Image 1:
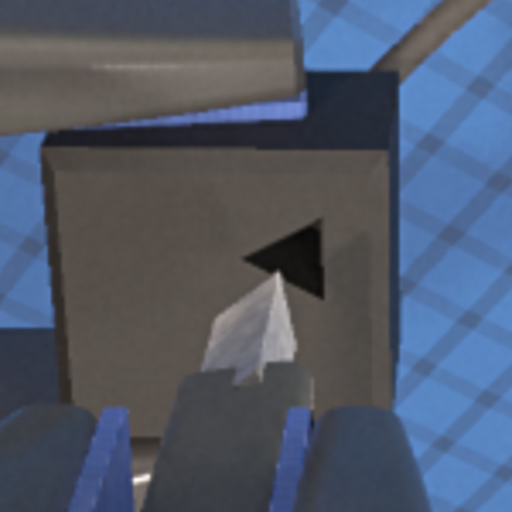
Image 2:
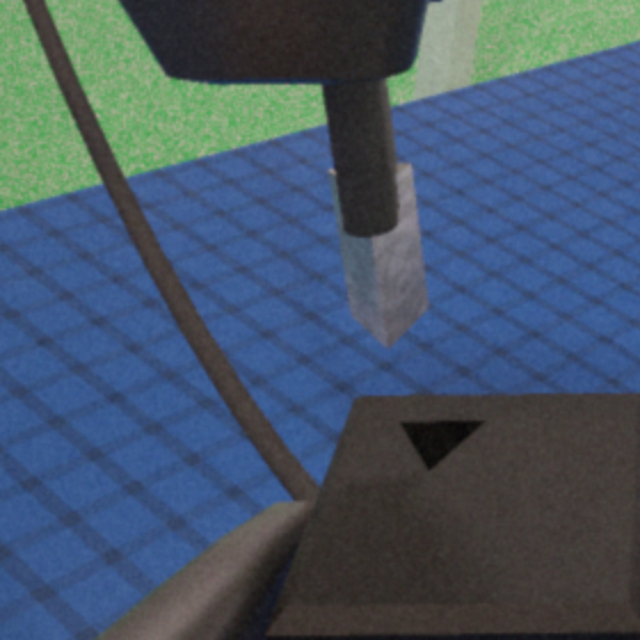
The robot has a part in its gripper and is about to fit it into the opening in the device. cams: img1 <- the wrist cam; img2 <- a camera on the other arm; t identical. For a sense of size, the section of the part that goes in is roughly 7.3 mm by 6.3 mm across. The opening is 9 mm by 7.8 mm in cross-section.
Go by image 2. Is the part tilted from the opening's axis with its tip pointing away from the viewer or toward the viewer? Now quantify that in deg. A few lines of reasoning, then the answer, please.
If it were straight, the part would be seen about 57° from end-on
It's seen about 57° from end-on
Its back end leans 57 - 57 = 0°
Answer: 0°

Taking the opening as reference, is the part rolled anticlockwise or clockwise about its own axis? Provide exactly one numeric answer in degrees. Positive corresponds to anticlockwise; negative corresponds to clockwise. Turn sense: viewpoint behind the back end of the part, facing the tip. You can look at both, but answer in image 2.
10

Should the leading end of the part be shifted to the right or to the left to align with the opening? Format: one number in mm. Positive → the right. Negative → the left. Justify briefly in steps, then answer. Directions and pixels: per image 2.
Tip at [389, 325], opening at [438, 437]
Gap along the axis ≈ 14.3 mm
Pushed straight in, it lands at [406, 445]
Its miss has a component of 32.6 px to the left
Scale that way ≈ 10.3 px/mm
Offset = 32.6 / 10.3 = 3.2 mm
Answer: 3.2

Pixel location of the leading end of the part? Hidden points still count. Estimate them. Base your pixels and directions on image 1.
[263, 309]

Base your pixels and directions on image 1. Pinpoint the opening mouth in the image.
[295, 259]

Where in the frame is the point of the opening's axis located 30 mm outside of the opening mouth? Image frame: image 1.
[256, 444]

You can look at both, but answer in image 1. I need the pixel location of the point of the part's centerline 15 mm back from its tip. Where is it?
[241, 407]

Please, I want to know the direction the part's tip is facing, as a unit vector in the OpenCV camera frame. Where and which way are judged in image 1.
[-0.02, -0.36, 0.93]

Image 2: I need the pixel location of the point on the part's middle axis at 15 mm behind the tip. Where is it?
[369, 183]

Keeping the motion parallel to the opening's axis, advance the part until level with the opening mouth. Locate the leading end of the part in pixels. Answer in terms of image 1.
[282, 231]

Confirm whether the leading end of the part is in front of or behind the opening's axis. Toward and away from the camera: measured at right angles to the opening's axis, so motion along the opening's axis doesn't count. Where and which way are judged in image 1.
In front
